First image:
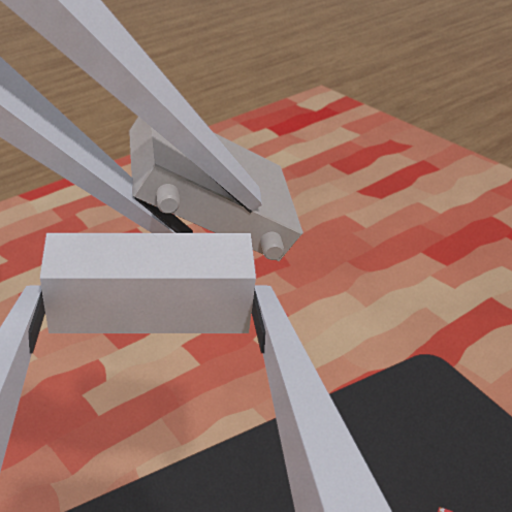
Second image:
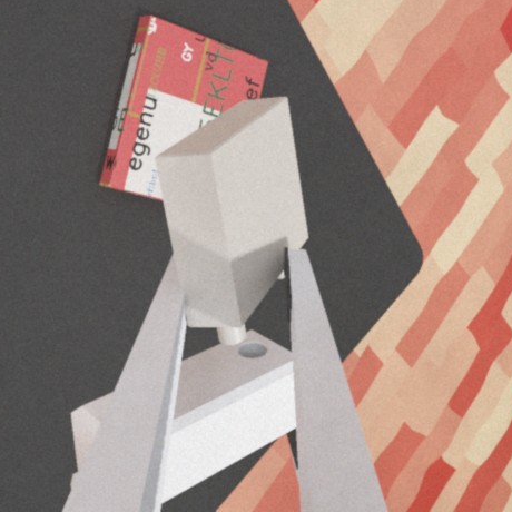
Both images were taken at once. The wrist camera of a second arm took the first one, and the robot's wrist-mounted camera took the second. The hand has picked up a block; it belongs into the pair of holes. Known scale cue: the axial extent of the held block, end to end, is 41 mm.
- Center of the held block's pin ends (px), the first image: (223, 230)
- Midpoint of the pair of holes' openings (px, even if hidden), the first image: (151, 260)
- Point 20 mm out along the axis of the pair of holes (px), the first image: (152, 205)
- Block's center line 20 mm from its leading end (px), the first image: (214, 187)
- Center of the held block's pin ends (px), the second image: (259, 305)
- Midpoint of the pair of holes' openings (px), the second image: (194, 376)
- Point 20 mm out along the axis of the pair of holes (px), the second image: (188, 292)
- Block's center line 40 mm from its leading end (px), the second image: (229, 129)
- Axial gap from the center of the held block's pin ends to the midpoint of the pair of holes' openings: 11 mm
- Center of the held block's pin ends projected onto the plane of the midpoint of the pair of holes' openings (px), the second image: (260, 346)
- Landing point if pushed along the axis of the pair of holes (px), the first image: (225, 259)
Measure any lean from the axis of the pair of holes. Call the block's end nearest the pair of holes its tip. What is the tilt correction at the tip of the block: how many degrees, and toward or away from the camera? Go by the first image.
8° away from the camera
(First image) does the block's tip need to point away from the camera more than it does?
yes
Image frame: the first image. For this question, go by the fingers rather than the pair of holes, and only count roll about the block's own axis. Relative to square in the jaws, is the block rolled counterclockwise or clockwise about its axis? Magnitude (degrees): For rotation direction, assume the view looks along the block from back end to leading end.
Clockwise, 19 degrees
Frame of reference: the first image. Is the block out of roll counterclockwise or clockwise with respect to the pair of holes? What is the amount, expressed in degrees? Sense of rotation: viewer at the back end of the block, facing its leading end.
Counterclockwise, 31 degrees
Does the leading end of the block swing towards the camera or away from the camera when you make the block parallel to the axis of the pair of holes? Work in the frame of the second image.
Away
